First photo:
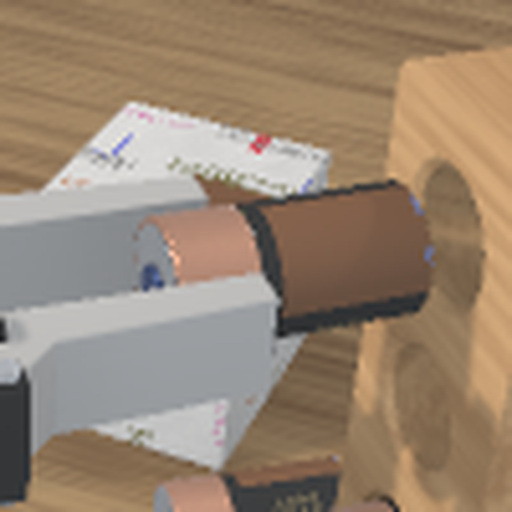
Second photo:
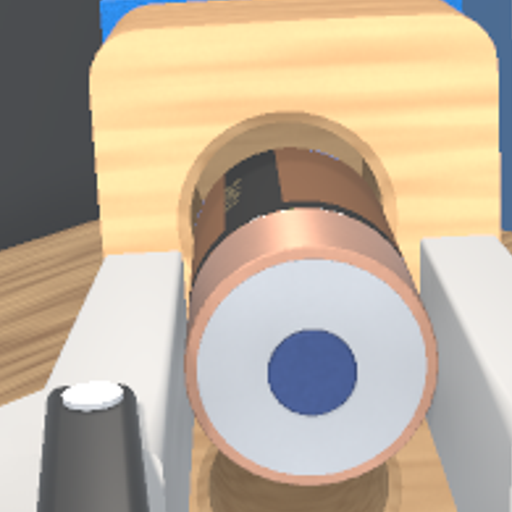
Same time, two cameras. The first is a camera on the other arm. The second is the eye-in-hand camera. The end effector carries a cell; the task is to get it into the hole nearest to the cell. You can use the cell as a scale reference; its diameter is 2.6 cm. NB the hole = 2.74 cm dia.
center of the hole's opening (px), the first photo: x=445, y=236
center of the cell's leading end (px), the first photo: x=402, y=246
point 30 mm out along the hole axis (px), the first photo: x=304, y=260
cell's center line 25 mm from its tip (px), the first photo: x=282, y=266
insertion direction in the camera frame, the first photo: [0.97, -0.10, 0.24]
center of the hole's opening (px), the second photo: x=287, y=220
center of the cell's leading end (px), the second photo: x=290, y=241
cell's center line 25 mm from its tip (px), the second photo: x=300, y=297
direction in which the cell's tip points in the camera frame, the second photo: [0.03, -0.33, 0.94]
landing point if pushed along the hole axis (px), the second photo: x=288, y=224
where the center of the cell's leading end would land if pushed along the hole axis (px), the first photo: x=444, y=239
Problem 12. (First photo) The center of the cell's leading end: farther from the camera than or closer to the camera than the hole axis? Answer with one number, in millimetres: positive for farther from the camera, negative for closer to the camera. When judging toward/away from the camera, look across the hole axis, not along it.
0
